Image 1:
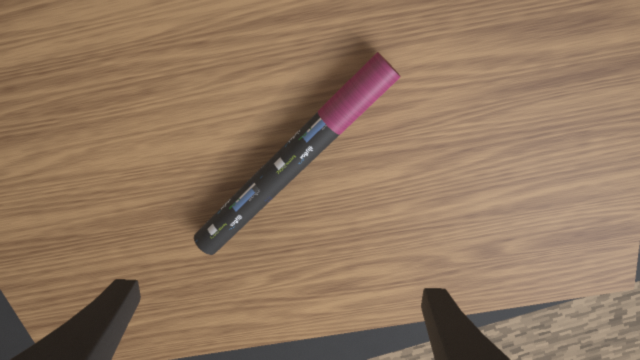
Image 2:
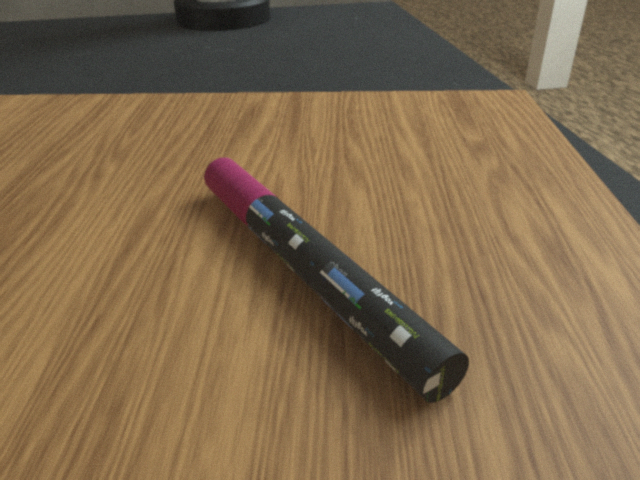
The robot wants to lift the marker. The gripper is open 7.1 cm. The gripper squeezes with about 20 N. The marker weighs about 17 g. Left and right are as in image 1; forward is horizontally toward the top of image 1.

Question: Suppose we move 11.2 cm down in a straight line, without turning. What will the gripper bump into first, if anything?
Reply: Nothing
